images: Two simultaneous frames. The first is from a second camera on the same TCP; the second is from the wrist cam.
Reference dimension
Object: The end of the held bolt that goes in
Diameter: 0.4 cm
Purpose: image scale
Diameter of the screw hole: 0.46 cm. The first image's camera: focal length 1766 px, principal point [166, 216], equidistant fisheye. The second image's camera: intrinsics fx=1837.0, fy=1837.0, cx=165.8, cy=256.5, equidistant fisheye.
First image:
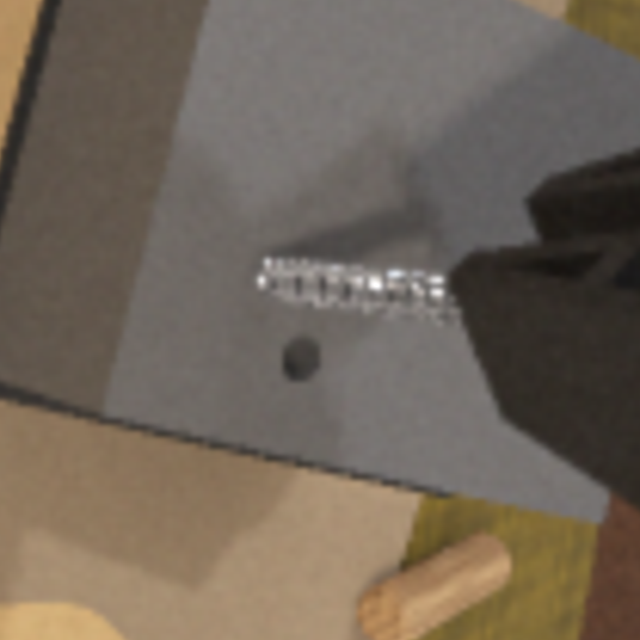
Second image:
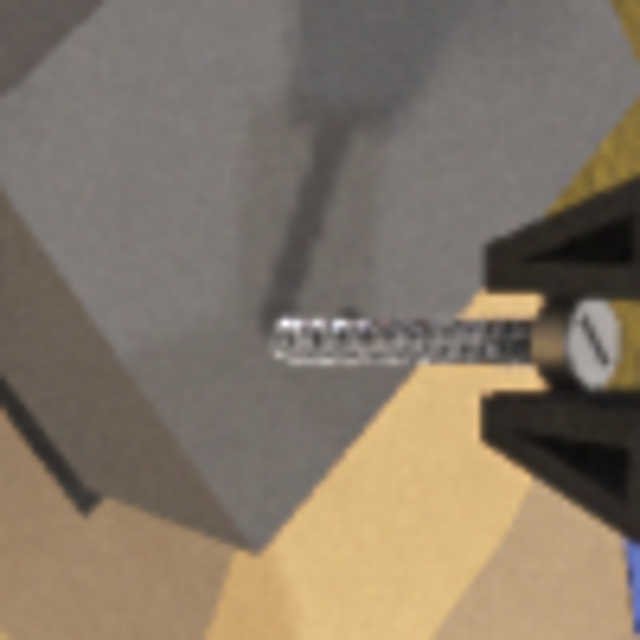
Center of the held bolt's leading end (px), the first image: [273, 278]
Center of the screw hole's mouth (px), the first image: [301, 358]
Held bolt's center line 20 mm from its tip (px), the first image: [449, 300]
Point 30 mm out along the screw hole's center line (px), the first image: [526, 409]
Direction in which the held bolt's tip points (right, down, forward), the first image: [-0.69, -0.07, 0.72]
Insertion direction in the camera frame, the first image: [-0.55, -0.08, 0.83]
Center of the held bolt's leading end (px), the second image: [285, 341]
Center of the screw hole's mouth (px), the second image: [348, 332]
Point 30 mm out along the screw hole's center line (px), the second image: [601, 392]
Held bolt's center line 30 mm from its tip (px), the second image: [569, 341]
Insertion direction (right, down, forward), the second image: [-0.61, -0.13, 0.78]
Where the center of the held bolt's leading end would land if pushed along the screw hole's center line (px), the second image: [270, 337]
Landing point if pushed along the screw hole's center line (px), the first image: [260, 276]
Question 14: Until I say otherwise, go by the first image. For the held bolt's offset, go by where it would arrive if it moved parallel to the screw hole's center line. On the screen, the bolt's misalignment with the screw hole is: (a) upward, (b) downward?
(a) upward
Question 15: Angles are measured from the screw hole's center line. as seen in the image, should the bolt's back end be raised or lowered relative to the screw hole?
it should be lowered.
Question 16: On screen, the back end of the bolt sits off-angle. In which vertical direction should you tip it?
Down
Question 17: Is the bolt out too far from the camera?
No
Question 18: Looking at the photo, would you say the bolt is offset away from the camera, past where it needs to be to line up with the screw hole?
No
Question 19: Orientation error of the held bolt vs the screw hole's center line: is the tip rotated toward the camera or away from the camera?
Toward
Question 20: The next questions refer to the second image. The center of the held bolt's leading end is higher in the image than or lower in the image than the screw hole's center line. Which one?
Lower
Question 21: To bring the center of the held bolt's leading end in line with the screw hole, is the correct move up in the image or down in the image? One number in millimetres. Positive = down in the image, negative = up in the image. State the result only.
-2.1
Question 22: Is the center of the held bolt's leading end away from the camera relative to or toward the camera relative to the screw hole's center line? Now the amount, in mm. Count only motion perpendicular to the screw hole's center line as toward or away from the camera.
Toward, 9.2 mm
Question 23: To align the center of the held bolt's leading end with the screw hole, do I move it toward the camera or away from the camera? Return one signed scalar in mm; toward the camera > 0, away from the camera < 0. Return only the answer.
-9.2
